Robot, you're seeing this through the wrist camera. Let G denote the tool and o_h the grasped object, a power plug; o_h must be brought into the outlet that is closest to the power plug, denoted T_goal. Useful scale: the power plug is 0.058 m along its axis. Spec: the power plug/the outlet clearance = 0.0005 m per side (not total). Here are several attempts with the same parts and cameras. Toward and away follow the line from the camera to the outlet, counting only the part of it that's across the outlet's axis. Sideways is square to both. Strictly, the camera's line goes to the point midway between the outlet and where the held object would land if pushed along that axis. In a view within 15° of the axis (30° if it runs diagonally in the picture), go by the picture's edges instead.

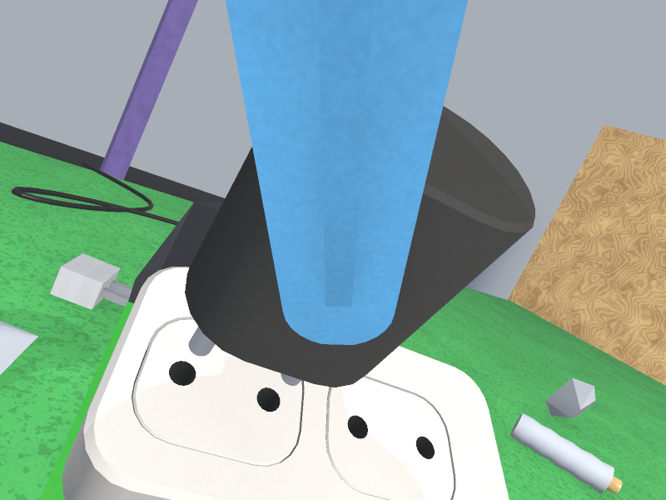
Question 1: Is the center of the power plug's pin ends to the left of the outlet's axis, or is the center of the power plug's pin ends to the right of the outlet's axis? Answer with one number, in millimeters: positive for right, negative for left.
0
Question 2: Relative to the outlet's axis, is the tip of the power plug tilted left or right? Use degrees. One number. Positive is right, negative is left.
0
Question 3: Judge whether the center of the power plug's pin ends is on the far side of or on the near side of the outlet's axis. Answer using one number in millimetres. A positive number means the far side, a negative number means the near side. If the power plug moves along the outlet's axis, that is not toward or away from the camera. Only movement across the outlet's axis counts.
0

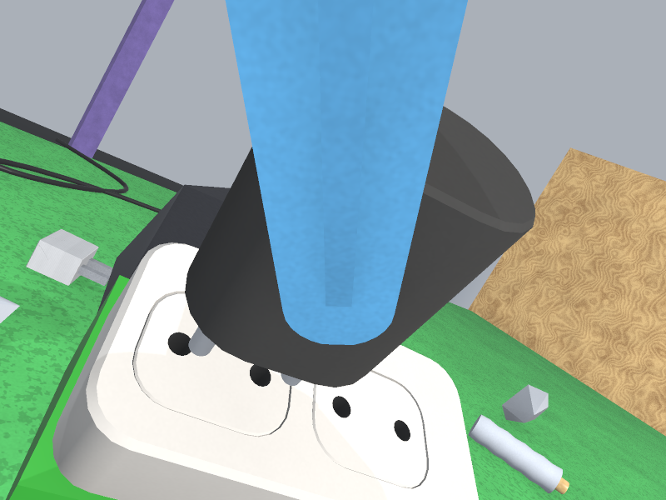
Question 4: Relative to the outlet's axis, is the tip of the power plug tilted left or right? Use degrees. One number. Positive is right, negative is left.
5
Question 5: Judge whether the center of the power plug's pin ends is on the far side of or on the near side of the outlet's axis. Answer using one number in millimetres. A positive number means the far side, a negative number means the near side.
-5
